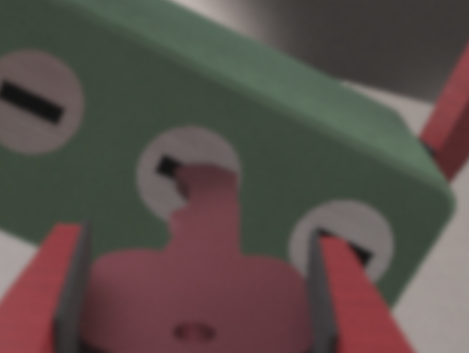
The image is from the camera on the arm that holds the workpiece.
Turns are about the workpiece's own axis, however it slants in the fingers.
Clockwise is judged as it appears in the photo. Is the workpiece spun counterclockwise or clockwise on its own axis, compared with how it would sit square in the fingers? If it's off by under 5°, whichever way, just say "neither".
neither

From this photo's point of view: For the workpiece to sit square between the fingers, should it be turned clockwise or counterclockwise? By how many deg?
0°
